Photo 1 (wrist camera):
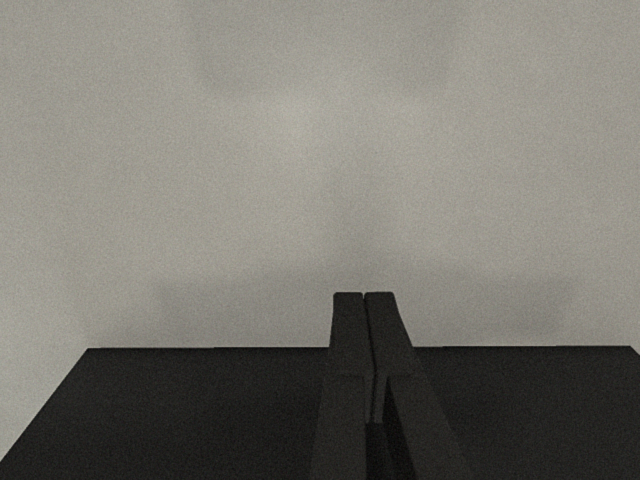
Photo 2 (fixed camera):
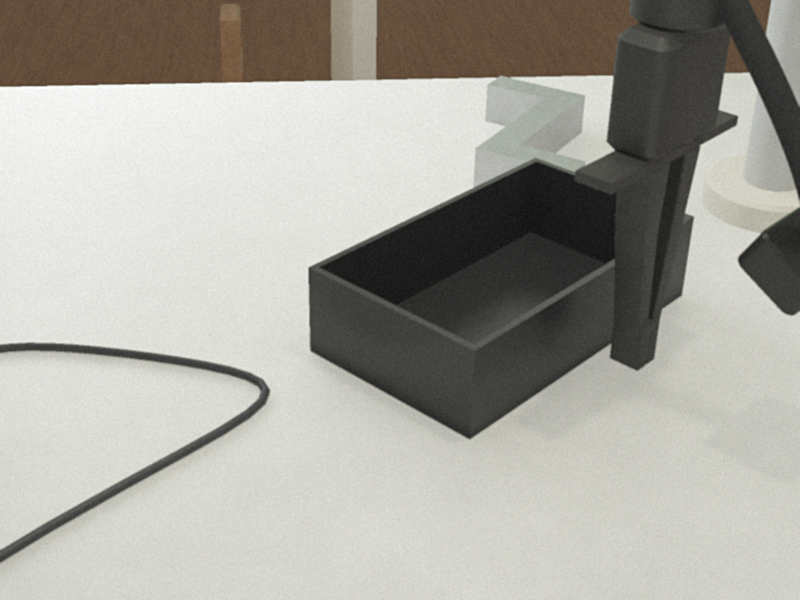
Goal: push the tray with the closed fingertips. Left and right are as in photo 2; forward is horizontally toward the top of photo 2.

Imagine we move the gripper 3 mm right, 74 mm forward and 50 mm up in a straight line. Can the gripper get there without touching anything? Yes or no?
No
